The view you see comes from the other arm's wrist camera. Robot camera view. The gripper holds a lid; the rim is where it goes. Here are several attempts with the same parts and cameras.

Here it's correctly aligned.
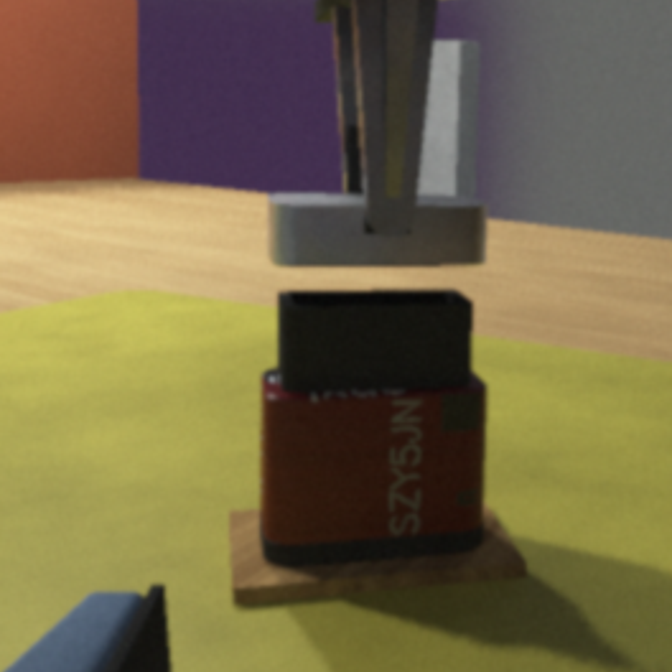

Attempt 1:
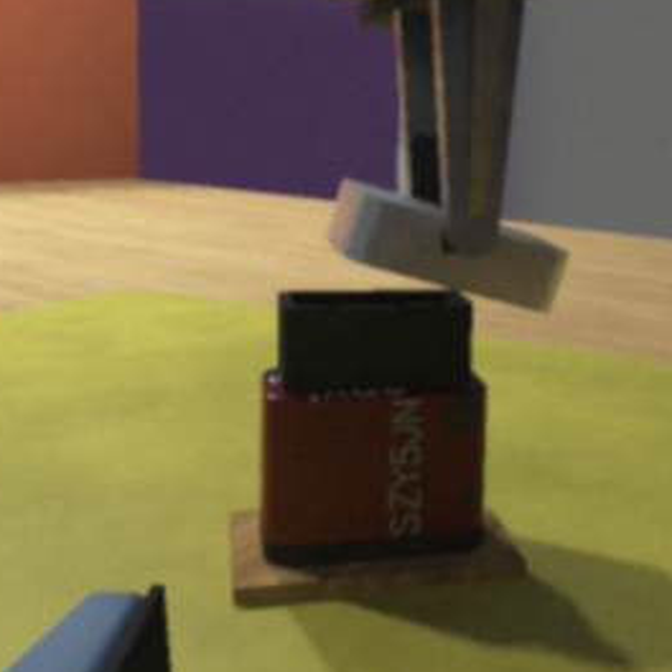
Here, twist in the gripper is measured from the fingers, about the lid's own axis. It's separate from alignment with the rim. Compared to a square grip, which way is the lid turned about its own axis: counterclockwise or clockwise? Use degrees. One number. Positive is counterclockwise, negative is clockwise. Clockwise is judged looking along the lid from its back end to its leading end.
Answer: +2
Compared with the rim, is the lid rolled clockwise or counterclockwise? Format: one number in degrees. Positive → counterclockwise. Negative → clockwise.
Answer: +3
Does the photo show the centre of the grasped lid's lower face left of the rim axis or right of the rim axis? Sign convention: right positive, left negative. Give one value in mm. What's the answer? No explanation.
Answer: +13.1
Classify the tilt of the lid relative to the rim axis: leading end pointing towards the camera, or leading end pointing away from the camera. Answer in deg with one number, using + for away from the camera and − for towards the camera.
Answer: -1
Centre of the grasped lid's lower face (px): (437, 276)

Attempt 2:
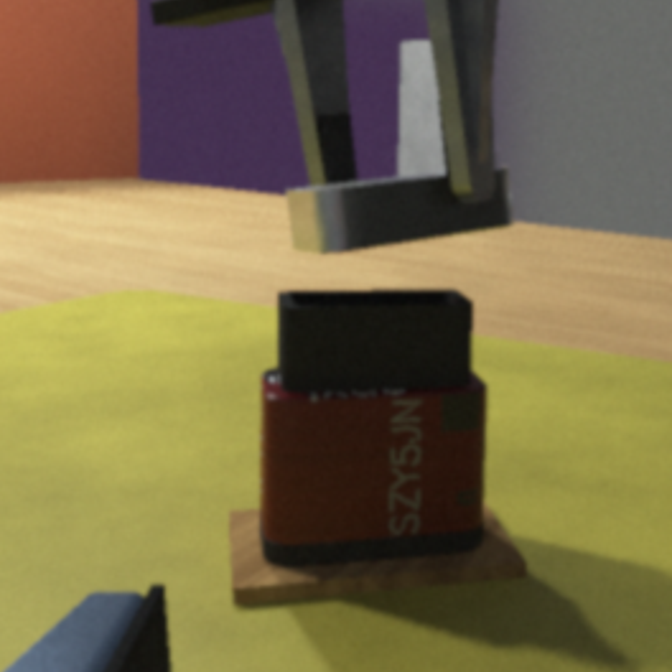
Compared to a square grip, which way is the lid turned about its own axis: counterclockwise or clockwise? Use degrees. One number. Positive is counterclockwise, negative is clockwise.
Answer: -27
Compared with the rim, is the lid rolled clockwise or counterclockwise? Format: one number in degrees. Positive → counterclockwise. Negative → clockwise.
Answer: +14
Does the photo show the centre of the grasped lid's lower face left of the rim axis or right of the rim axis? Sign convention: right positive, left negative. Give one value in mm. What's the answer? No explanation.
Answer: +6.3
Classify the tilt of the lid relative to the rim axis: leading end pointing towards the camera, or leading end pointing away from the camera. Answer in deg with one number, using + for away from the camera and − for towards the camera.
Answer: -2
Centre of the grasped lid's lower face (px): (405, 237)

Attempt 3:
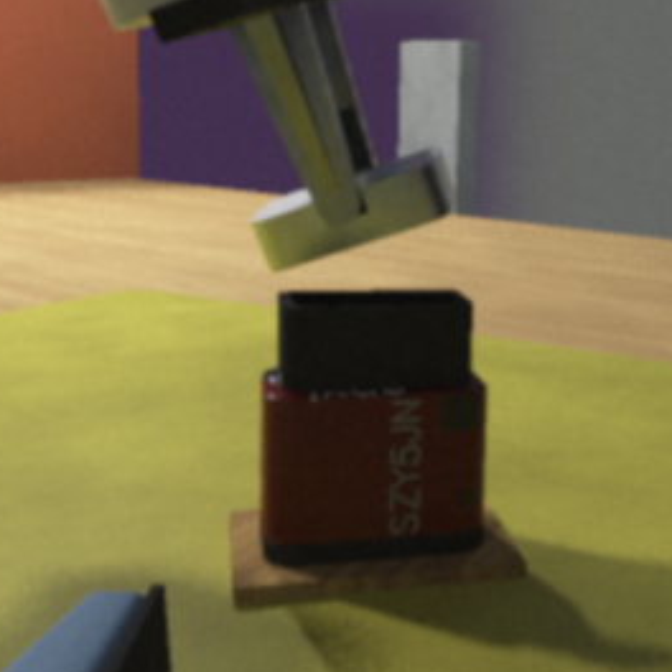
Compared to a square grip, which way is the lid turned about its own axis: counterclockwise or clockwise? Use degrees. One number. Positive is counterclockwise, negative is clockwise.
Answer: 0
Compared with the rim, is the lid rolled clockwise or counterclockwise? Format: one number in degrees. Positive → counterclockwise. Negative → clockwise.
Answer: -17
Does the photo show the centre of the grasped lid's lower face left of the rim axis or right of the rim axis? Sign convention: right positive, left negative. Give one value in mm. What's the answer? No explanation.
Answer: -2.3
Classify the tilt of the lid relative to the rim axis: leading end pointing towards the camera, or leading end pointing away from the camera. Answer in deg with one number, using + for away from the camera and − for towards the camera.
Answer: +5
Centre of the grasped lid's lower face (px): (365, 233)

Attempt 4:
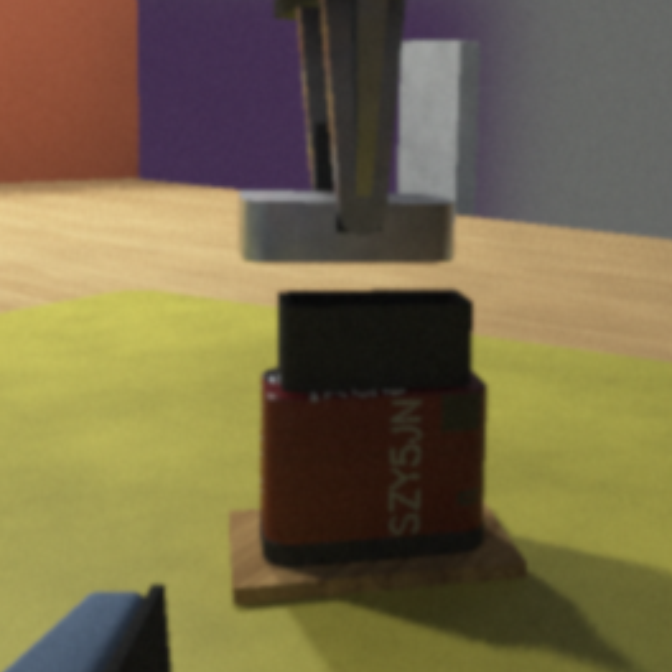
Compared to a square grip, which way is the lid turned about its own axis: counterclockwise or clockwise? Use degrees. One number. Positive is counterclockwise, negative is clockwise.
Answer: -2
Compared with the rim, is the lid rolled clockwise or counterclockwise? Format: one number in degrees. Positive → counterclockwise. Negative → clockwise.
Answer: +2
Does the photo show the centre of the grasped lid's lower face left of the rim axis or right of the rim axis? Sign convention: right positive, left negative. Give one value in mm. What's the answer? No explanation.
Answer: -6.7
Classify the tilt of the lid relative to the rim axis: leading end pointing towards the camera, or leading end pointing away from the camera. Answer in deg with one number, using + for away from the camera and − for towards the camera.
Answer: 0
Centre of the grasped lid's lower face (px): (345, 254)

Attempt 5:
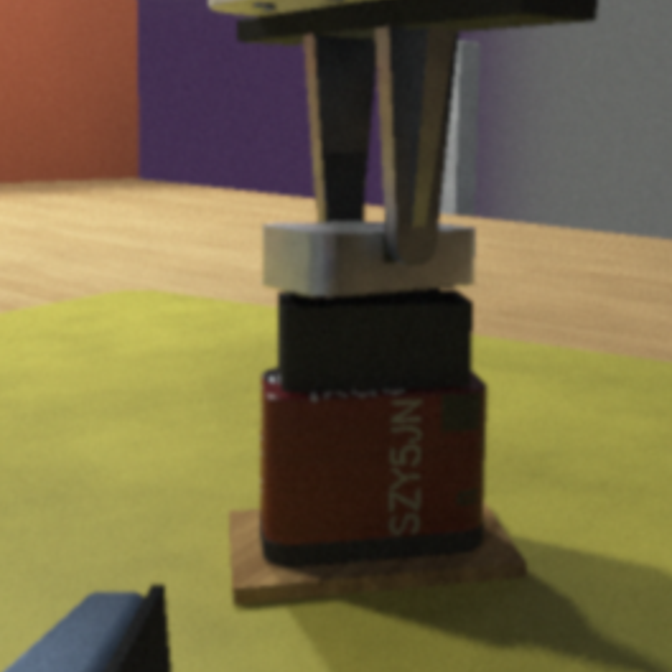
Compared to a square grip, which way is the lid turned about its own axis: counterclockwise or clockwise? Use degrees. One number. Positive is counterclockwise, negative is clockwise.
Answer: +11
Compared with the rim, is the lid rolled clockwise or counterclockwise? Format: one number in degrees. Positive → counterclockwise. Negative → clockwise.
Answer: +30
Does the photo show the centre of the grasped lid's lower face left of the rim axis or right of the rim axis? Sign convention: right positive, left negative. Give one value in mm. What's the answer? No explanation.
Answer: -0.8
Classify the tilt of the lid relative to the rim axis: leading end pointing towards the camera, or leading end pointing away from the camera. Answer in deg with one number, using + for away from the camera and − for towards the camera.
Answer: -2
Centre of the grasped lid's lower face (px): (371, 284)

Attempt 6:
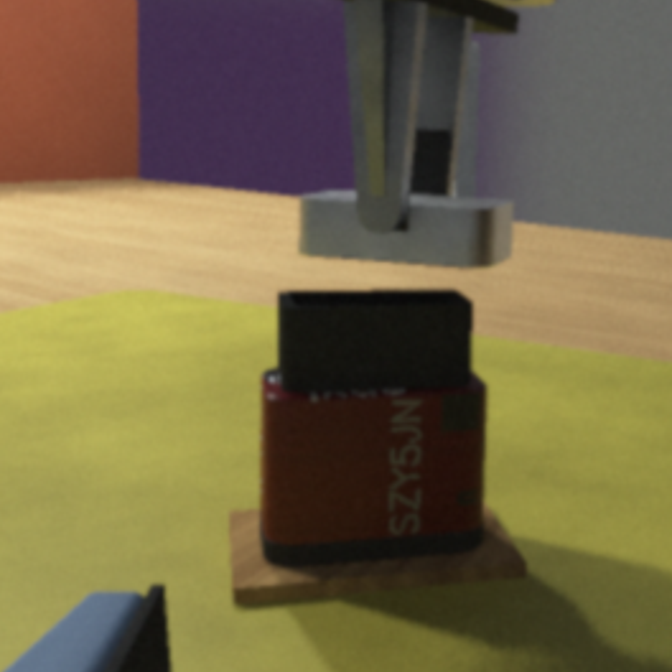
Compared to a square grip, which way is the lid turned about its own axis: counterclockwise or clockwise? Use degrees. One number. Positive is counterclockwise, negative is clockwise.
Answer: 0
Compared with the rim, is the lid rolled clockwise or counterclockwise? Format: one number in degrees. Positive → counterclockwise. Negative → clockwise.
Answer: -31
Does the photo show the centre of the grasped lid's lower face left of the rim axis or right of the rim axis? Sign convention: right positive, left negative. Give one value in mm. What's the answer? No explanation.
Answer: +6.8
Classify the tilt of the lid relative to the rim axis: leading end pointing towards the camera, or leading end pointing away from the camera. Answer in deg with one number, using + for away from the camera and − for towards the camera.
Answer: 0
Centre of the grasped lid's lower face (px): (406, 255)

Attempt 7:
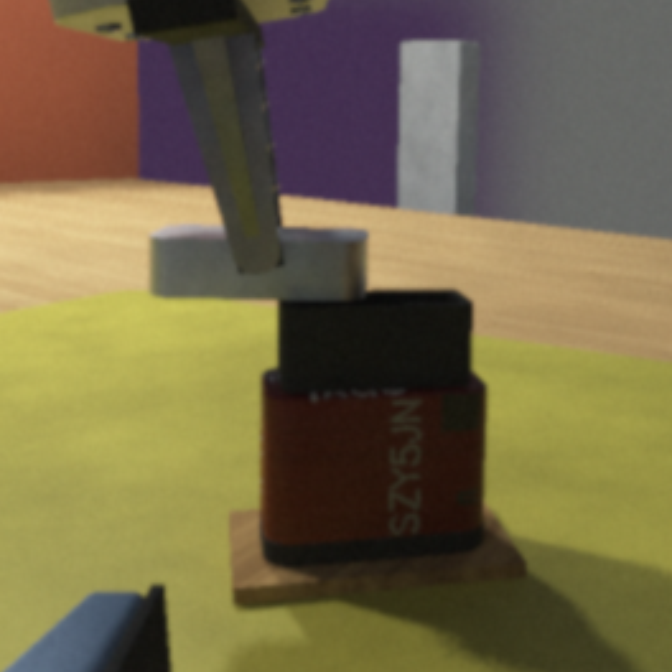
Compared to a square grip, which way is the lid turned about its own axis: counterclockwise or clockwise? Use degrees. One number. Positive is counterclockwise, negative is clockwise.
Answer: -6
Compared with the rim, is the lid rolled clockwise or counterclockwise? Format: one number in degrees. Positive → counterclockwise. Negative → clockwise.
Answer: -11
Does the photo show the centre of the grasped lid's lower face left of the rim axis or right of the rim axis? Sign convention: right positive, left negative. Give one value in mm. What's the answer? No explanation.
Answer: -24.5
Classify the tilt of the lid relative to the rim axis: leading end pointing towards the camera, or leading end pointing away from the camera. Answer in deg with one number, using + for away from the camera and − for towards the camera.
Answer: 0
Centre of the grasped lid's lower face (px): (263, 290)
